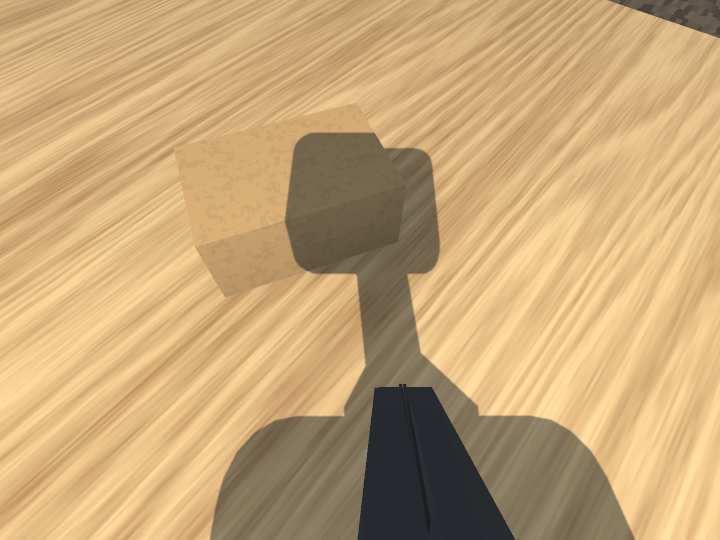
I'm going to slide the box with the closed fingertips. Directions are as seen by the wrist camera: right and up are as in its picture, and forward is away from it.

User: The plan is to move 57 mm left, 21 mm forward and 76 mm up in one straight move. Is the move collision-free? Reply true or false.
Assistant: false

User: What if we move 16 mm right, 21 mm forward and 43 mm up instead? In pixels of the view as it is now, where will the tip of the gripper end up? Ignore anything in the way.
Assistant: (448, 238)
